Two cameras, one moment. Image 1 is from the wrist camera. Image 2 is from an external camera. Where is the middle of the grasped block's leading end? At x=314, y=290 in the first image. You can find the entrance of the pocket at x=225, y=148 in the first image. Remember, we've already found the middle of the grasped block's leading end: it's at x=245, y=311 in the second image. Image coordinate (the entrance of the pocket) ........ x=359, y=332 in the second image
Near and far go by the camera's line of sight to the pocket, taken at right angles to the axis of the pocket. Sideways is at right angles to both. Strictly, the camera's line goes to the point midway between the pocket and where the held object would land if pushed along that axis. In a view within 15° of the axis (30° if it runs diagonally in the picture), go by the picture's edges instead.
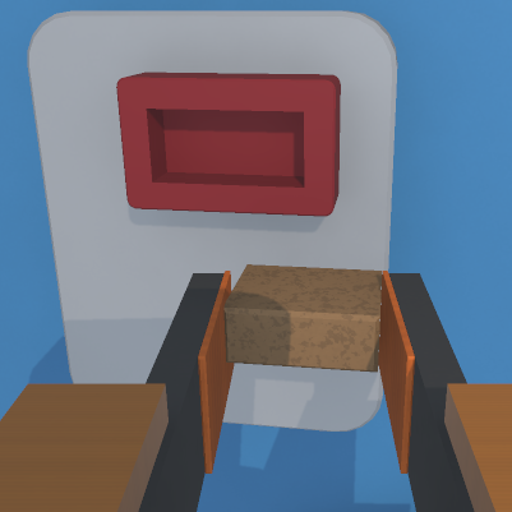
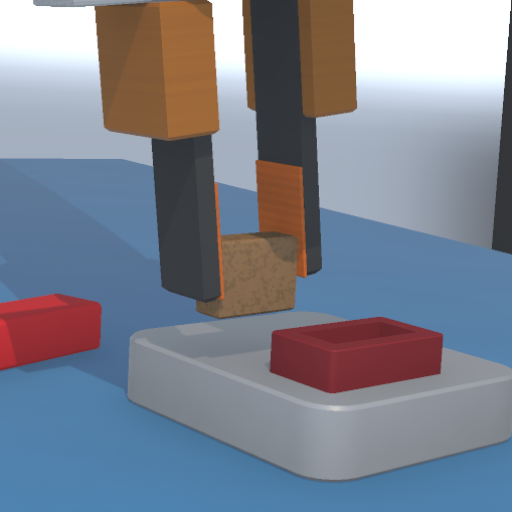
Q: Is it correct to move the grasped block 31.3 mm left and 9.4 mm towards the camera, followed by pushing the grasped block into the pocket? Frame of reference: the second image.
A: No. That move goes the wrong way. Move the grasped block 31.3 mm right and 9.4 mm towards the camera. Then slide it straight in.
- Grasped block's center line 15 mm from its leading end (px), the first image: x=304, y=325
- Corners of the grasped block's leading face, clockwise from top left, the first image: x=251, y=266, x=378, y=272, x=376, y=314, x=253, y=308
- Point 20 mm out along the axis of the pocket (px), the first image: x=194, y=172
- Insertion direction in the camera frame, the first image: [0.14, -0.32, 0.94]
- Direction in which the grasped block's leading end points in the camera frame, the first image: [0.12, -0.32, 0.94]
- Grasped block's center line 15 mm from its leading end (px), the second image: x=248, y=258
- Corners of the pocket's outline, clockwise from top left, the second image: x=299, y=332, x=380, y=321, x=416, y=332, x=335, y=344
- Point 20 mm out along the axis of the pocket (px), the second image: x=363, y=259
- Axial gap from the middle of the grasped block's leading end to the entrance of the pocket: 2.1 mm
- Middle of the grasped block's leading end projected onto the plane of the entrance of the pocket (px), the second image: x=245, y=318
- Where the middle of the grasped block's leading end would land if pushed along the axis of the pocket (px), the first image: x=315, y=286
